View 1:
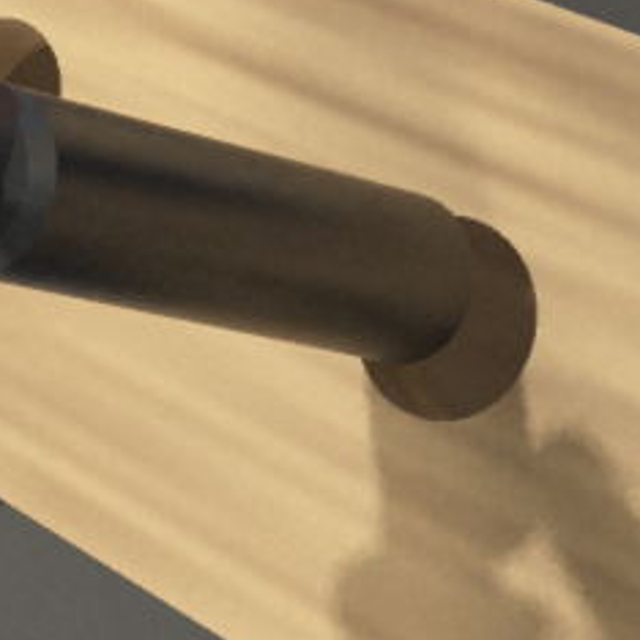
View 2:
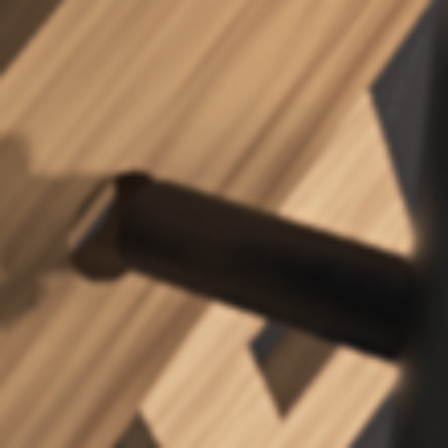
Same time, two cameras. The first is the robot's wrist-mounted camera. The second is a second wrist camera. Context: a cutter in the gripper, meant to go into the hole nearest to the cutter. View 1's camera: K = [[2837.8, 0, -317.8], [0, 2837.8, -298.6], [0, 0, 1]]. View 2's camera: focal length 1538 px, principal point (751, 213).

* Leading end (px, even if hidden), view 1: (412, 280)
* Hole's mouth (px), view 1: (443, 317)
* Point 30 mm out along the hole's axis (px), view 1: (116, 207)
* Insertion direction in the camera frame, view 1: [0.70, 0.31, 0.65]
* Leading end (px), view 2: (149, 225)
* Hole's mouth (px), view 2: (118, 227)
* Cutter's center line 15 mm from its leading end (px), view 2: (274, 267)
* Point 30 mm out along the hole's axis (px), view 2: (374, 349)
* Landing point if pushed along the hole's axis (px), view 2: (135, 219)
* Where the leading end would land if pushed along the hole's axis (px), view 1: (428, 285)
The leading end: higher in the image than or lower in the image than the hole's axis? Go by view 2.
Higher
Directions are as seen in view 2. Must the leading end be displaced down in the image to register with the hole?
Yes
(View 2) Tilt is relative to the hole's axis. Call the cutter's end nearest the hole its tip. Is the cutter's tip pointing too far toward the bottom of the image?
Yes
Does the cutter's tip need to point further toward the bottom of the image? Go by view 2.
No
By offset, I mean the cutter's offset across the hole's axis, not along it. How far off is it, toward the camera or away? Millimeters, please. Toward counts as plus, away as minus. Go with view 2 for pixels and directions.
-1.5 mm
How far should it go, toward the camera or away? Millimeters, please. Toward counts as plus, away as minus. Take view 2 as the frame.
+1.5 mm
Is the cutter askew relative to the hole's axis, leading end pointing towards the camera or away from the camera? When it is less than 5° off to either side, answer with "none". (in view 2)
none
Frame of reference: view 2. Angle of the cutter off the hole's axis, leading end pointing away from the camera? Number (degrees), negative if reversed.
+3
